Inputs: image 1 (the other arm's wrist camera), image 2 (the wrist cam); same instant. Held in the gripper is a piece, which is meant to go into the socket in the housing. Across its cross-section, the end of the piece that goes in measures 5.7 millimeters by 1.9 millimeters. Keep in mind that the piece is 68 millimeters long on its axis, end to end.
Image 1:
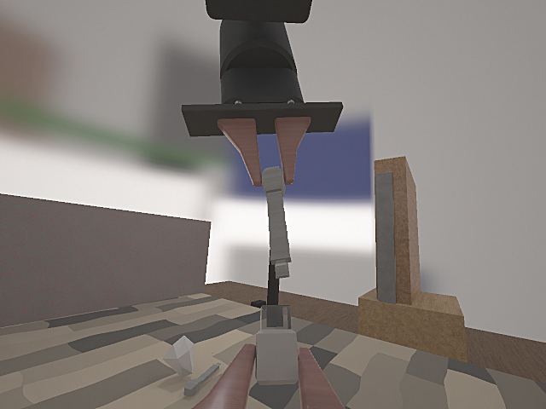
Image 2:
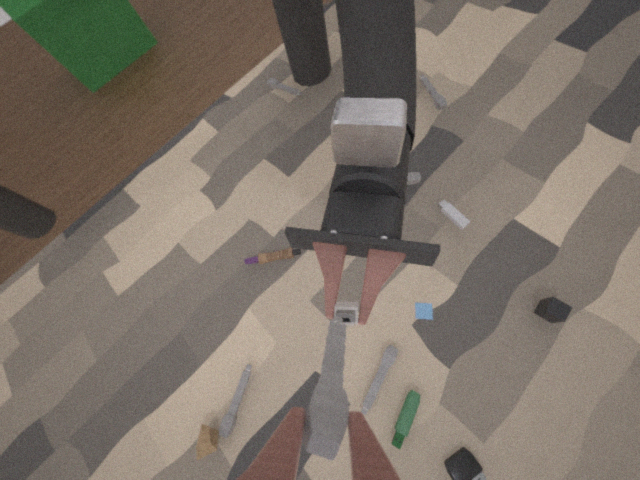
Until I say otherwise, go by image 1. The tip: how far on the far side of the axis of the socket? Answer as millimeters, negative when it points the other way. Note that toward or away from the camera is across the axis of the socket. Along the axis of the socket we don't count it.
-3.4
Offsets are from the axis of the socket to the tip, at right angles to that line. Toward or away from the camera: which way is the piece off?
Toward the camera
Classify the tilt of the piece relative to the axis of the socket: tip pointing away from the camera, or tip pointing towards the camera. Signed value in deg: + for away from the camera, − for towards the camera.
-14
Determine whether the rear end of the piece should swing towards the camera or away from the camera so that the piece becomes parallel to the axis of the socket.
Towards
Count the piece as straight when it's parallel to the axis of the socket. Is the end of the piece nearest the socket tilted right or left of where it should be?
right
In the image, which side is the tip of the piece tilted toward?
Right
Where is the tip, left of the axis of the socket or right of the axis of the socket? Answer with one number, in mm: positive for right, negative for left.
+3.3
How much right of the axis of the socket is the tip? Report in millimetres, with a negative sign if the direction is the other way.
+3.3
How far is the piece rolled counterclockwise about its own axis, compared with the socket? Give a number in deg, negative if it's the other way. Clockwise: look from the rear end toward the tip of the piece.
-16
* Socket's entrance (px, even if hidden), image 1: (274, 306)
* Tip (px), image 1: (282, 276)
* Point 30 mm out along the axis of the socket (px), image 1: (273, 235)
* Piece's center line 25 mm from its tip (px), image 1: (277, 228)
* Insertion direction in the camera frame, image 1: [0.01, 0.86, -0.51]
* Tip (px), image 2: (338, 318)
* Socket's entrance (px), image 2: (345, 320)
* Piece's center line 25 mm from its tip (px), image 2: (334, 349)
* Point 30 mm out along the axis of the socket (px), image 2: (340, 340)
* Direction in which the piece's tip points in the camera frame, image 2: [0.13, -0.25, 0.96]
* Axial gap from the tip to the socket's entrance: 10.4 mm
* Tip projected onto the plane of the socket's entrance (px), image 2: (340, 313)
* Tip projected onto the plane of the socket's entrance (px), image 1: (283, 304)
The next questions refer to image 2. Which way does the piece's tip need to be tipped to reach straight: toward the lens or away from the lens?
Away from the lens, by 13°.
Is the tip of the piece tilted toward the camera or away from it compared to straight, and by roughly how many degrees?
Toward the camera, 13°
